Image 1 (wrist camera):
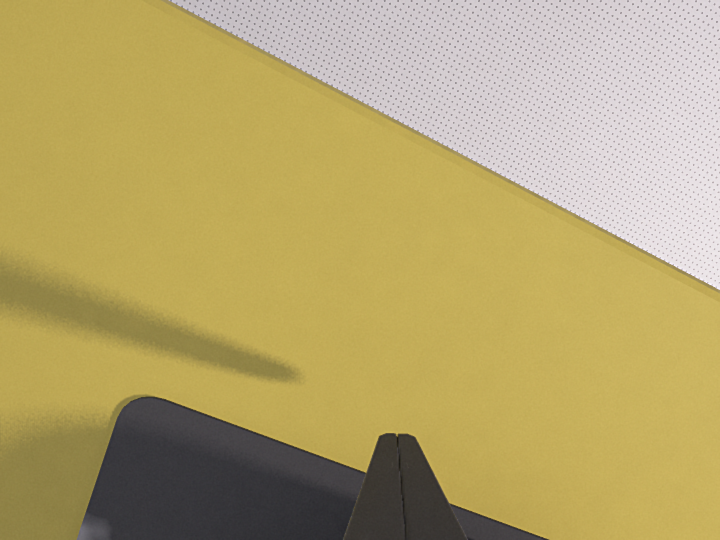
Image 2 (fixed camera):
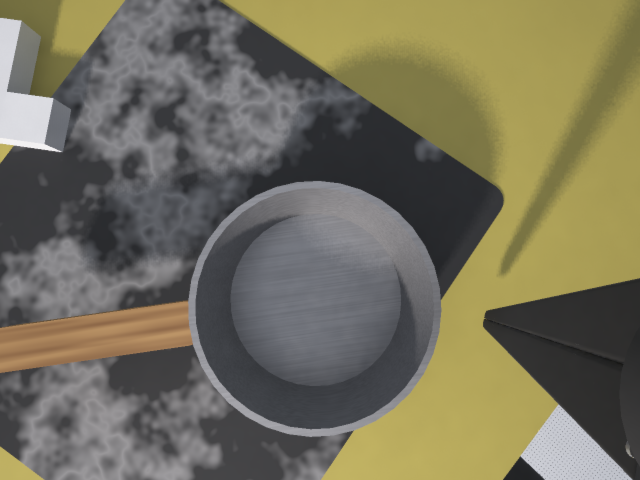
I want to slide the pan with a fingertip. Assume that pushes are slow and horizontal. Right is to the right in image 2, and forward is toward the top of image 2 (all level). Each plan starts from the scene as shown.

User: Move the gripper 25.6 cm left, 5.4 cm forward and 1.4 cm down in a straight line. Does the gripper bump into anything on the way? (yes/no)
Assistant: yes

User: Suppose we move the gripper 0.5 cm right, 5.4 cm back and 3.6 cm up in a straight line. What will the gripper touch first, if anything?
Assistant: Nothing

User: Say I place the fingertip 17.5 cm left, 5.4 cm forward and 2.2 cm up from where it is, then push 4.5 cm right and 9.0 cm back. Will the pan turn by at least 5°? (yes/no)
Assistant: yes

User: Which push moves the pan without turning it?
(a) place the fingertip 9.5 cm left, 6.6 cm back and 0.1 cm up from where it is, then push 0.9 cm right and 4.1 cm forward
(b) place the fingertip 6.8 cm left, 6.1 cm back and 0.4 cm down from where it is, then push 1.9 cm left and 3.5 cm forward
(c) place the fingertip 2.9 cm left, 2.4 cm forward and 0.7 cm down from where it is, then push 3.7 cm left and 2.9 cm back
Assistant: (b)

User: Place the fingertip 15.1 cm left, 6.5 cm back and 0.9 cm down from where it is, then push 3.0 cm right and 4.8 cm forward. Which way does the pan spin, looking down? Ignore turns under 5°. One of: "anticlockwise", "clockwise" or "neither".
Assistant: neither

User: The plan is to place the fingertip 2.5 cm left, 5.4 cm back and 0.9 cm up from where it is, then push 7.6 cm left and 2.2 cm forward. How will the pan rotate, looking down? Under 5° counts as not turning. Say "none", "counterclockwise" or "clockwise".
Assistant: clockwise

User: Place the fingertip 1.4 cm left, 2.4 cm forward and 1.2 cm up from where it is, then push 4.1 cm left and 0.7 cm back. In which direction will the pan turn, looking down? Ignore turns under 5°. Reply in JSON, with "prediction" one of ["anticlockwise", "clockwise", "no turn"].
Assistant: {"prediction": "no turn"}

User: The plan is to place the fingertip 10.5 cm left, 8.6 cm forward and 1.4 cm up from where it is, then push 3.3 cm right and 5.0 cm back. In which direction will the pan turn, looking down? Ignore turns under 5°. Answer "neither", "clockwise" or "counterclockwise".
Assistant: clockwise

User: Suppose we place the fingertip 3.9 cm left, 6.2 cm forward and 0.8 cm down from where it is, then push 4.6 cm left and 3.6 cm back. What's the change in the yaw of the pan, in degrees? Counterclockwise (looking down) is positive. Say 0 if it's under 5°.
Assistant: 0

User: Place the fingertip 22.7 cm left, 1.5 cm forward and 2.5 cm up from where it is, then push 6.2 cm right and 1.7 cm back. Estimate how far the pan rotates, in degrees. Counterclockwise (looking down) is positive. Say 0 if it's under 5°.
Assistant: 14

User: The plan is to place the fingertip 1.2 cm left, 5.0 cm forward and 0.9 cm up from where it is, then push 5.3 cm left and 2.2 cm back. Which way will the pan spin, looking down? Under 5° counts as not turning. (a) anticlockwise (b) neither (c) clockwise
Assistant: b
